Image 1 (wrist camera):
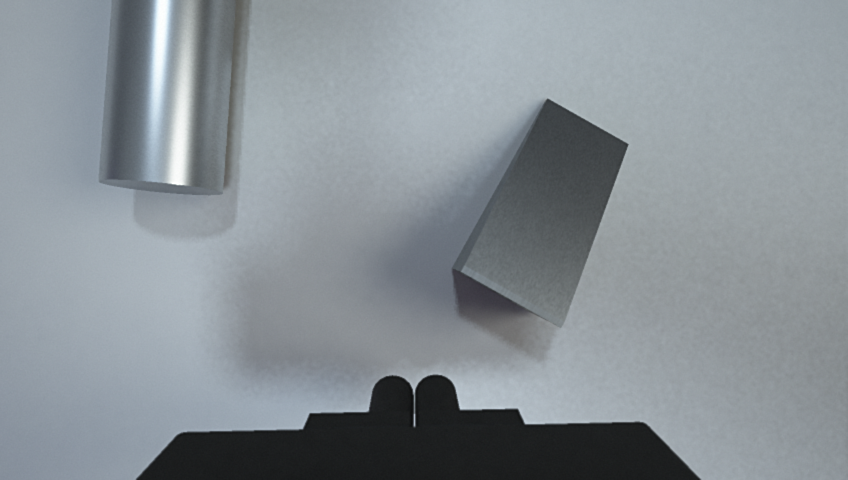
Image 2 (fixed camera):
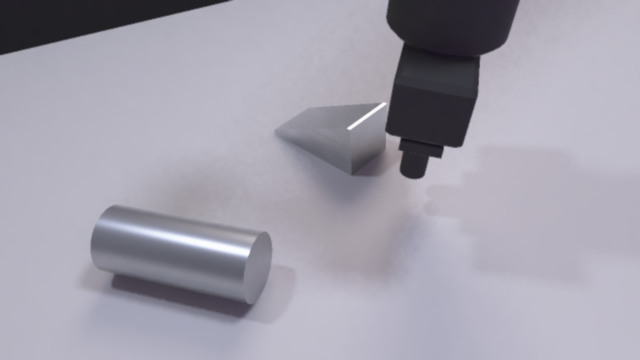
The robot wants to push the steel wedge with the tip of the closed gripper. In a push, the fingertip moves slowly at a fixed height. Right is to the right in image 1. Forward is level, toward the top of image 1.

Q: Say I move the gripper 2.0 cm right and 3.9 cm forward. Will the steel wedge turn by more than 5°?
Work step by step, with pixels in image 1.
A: The push goes from (414, 394) to (480, 264).
In image 1, it goes mostly up.
The center of mass is at (533, 228). Projected to the push's height, it's at (543, 226).
The push's line passes left of the center of mass.
Pushing up, left of the center of mass, turns it clockwise.
Answer: Yes

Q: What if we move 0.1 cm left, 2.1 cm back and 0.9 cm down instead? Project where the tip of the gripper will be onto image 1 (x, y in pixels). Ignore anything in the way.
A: (411, 453)

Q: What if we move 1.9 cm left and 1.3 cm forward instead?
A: (350, 349)

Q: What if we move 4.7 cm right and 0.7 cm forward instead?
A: (568, 369)

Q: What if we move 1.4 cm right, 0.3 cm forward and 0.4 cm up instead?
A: (461, 387)

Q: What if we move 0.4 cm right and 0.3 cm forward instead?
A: (429, 383)
